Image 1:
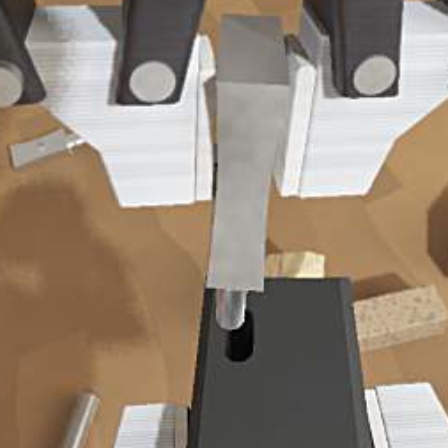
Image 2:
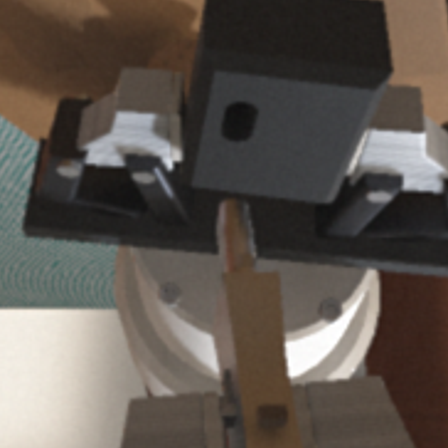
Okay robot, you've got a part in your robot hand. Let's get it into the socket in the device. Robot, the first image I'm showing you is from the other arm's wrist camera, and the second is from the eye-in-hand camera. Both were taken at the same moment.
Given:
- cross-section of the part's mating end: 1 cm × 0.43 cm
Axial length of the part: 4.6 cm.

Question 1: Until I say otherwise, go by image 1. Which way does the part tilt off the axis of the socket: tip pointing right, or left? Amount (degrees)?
left, 9°
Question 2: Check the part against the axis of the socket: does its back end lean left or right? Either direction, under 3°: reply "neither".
right
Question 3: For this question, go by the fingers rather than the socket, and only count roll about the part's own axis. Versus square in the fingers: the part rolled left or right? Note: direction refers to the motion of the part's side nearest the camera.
left
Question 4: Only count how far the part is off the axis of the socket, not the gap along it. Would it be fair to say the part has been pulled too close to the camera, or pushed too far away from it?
pulled
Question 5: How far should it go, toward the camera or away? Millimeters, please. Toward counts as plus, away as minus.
-4 mm
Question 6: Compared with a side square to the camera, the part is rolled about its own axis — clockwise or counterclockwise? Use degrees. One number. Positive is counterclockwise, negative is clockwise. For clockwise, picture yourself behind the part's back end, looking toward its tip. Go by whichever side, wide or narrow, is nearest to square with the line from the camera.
3
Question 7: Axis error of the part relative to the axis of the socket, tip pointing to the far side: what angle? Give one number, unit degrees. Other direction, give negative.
-2
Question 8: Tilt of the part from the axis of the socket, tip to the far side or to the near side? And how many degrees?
near side, 2°
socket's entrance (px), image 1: (239, 333)
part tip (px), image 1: (230, 304)
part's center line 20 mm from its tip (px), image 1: (238, 210)
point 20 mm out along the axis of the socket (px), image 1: (229, 260)
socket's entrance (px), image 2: (238, 122)
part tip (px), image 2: (231, 215)
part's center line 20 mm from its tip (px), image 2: (249, 345)
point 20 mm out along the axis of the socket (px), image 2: (235, 235)
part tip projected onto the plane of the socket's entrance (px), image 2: (234, 137)
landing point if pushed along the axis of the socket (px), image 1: (237, 355)
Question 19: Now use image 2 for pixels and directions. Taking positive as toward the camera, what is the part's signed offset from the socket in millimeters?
-4 mm
